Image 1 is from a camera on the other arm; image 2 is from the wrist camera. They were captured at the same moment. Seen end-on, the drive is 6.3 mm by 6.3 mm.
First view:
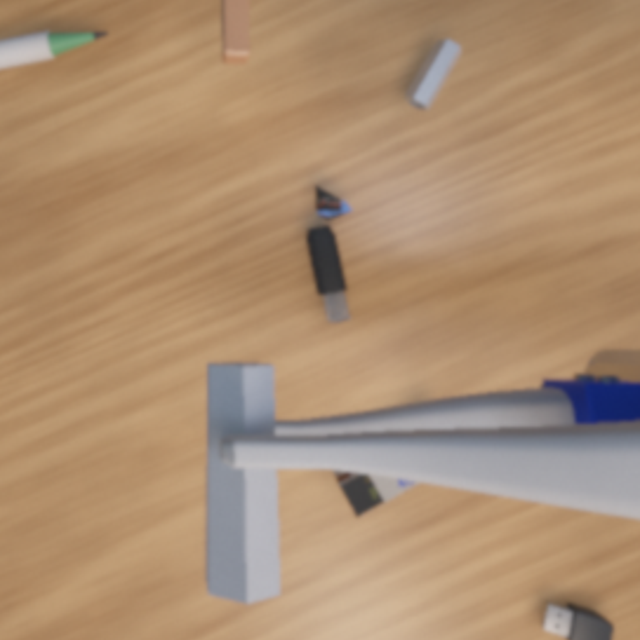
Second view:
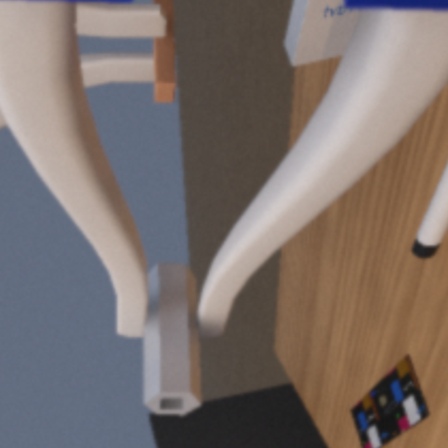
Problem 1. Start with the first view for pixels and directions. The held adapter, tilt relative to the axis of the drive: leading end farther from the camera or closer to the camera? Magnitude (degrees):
0 deg

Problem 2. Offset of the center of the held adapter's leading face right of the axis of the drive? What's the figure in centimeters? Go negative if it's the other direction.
0.00
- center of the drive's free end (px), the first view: (235, 59)
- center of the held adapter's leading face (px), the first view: (239, 363)
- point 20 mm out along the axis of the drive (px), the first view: (236, 136)
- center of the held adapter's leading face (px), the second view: (169, 277)
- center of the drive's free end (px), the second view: (165, 94)
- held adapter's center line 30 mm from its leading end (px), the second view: (172, 373)
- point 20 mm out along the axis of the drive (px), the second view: (166, 142)
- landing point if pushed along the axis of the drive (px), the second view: (165, 94)
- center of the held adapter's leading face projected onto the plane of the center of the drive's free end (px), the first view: (235, 59)
